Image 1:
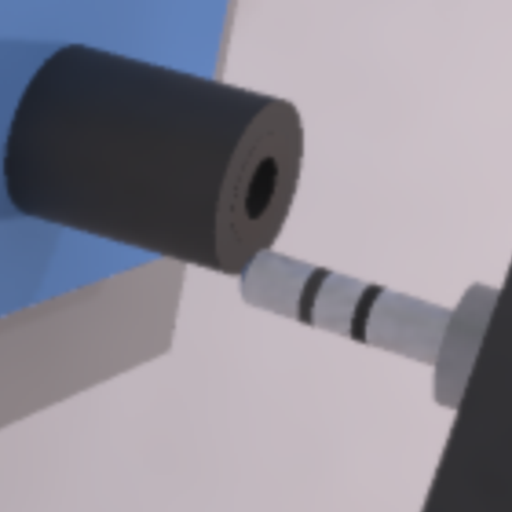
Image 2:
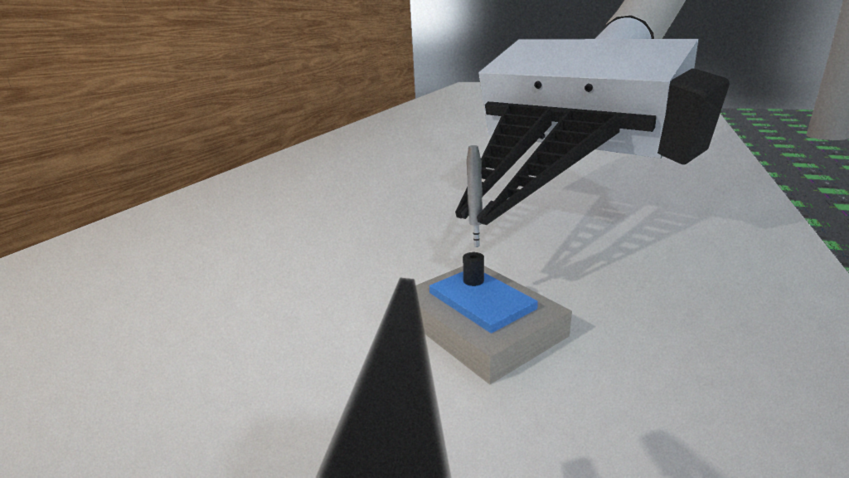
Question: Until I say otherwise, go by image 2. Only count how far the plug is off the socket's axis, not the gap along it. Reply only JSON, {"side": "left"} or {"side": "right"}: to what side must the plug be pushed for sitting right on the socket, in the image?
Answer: {"side": "left"}
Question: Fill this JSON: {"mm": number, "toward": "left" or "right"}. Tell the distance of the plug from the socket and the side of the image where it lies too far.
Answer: {"mm": 2, "toward": "right"}
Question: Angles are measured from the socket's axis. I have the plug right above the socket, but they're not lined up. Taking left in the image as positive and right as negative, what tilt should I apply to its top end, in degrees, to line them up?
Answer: -2°
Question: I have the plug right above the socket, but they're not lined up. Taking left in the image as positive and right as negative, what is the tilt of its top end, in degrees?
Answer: 2°
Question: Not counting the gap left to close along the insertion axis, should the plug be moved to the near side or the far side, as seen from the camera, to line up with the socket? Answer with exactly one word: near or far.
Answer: near
